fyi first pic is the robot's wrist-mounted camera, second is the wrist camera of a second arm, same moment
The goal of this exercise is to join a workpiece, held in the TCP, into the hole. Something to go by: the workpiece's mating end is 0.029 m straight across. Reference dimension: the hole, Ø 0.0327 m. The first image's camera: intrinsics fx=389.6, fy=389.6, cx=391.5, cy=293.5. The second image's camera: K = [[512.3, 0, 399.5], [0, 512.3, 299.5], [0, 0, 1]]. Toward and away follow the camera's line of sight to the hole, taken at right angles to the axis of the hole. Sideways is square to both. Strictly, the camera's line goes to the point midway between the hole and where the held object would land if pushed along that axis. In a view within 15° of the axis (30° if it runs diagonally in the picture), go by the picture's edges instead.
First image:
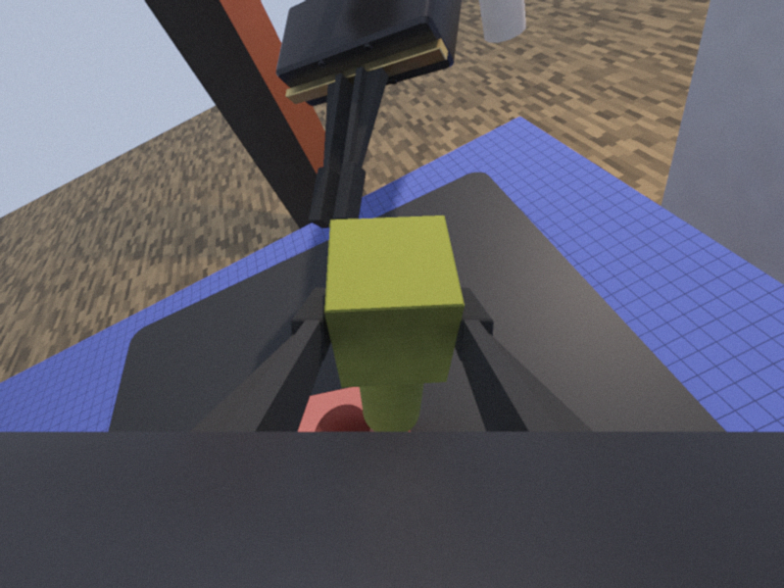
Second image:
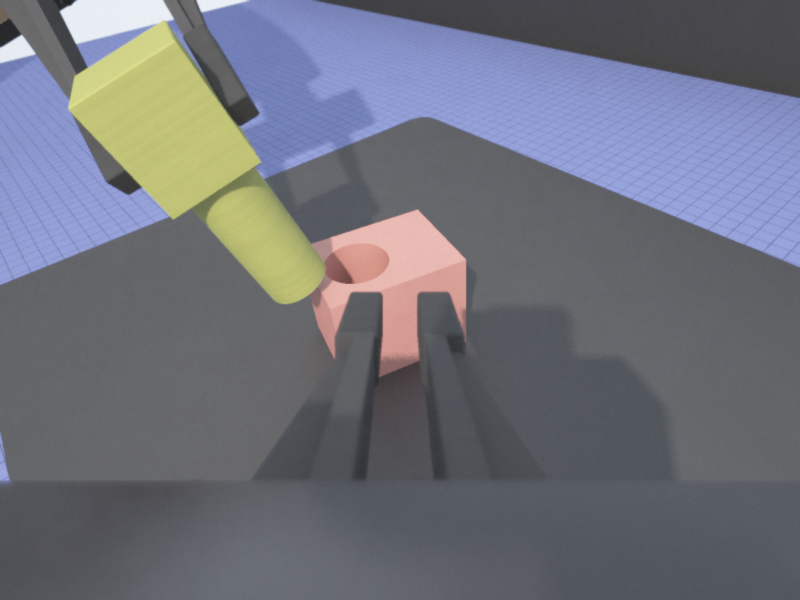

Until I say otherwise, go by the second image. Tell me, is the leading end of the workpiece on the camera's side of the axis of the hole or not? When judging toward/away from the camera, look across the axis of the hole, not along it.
yes
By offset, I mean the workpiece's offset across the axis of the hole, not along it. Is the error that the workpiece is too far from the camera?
No
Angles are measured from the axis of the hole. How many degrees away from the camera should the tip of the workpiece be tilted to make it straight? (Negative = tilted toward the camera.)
-2°
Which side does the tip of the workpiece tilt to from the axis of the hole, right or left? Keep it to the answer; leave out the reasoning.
right
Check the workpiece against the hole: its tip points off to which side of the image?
Right
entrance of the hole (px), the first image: (341, 434)
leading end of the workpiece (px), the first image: (391, 407)
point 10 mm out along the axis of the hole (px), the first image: (332, 427)
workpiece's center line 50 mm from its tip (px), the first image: (391, 358)
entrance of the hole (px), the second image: (356, 262)
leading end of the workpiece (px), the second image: (297, 279)
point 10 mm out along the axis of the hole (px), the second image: (353, 246)
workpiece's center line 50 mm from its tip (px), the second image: (231, 197)
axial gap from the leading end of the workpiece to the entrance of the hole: 7 mm
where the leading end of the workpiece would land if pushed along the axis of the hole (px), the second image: (300, 289)
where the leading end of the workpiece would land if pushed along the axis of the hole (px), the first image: (395, 412)
